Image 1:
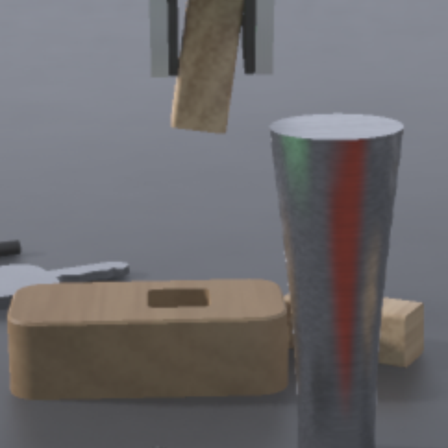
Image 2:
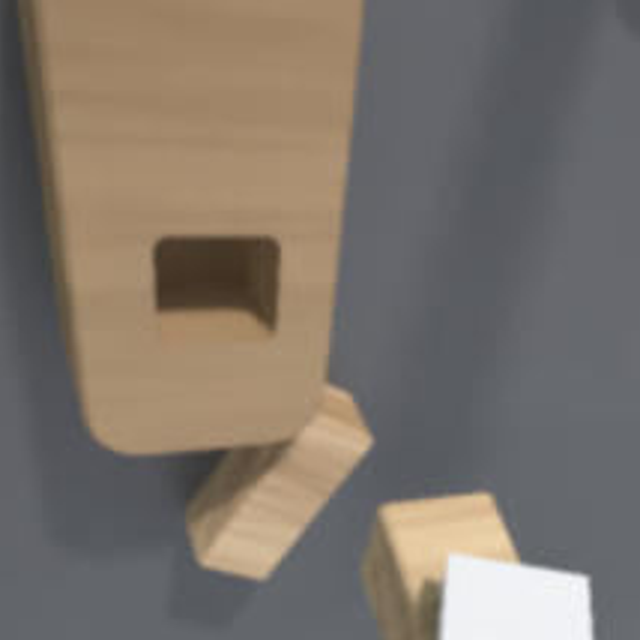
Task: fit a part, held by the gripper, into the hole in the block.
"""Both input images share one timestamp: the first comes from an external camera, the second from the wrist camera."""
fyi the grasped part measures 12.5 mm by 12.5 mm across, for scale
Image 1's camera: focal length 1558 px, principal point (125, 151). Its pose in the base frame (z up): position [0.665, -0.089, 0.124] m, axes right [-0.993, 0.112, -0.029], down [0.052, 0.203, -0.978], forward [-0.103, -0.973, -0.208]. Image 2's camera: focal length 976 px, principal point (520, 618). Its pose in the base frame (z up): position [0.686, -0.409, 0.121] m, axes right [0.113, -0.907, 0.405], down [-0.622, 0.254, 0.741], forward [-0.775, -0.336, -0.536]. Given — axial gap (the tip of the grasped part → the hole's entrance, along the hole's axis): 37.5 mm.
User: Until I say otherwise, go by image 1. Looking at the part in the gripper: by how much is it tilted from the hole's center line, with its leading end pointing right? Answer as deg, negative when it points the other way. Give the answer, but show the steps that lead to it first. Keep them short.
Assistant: Leading end at (198, 125)
20 mm back along its center line: (209, 40)
If it were straight, that would be at (196, 39)
The difference has a component of 13.4 px right
At about 4.41 px/mm, that's 13.4 / 4.41 = 3.0 mm
Its rear end leans asin(3.0 / 20) = 9° that way, so its leading end points left
So: -9
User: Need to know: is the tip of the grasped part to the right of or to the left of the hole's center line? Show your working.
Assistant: Leading end at (198, 125), hole at (178, 297)
Gap along the axis ≈ 37.5 mm
Pushed straight in, it lands at (201, 281)
Its miss has a component of 22.8 px right
Scale that way ≈ 4.33 px/mm
Offset = 22.8 / 4.33 = 5.3 mm
So: right
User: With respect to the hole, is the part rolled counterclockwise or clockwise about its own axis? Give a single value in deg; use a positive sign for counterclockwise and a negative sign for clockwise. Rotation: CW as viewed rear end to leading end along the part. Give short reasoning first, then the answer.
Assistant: Across its leading end, its midline runs from (171, 122) to (225, 128)
Matched to the hole, that would run from (171, 122) to (225, 128)
So it's rolled about 0°
So: 0
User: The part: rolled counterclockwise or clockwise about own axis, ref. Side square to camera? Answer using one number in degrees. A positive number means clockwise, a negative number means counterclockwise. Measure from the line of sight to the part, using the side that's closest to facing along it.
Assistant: -3
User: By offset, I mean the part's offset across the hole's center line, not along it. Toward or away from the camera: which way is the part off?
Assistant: Away from the camera
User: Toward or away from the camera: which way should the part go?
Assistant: Toward the camera
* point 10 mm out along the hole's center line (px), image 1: (177, 255)
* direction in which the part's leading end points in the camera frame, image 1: [-0.12, 0.97, 0.23]
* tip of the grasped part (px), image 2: (424, 536)
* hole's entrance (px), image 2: (218, 292)
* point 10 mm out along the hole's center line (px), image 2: (240, 343)
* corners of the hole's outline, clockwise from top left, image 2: (151, 235), (282, 235), (276, 342), (157, 347)
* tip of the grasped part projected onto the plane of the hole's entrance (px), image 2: (320, 328)
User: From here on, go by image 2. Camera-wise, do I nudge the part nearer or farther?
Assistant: nearer
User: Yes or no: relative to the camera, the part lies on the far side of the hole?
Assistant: Yes
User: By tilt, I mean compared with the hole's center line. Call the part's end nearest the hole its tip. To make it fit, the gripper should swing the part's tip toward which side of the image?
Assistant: Left
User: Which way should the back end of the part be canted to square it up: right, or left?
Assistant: It should be canted right.
